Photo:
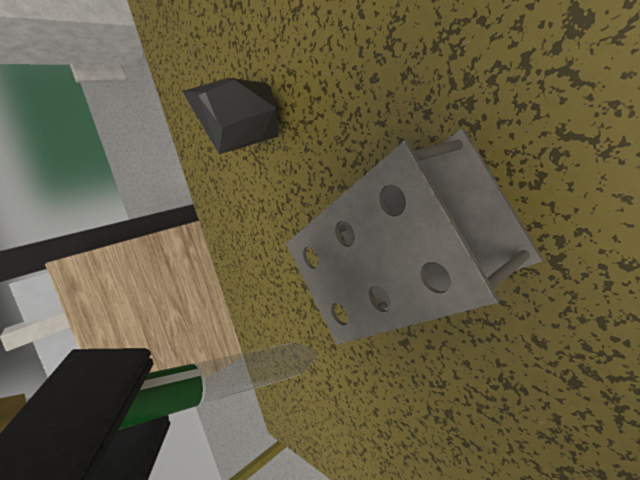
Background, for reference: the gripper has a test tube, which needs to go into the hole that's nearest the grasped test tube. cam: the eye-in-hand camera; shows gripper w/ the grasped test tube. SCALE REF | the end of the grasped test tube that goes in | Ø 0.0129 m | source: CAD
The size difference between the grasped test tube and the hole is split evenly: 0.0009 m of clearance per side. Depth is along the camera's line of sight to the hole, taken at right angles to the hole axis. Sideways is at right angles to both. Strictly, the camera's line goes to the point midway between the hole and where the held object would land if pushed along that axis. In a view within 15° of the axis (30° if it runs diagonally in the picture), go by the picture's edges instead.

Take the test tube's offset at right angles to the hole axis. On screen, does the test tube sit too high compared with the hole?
No
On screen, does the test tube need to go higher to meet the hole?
Yes
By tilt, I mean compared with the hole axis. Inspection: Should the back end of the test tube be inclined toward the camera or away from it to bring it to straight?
The back end should be inclined 16° away from the camera.
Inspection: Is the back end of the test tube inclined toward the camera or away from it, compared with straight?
The back end is inclined 16° toward the camera.
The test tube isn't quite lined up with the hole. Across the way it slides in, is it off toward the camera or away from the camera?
toward
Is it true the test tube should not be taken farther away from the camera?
No
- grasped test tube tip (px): (315, 353)
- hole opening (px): (379, 299)
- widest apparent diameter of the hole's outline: 29 px
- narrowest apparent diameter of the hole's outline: 19 px
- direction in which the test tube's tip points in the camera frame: [0.70, 0.05, 0.71]
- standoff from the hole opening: 49.1 mm
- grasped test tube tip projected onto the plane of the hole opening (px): (387, 306)
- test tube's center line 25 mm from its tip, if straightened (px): (267, 385)
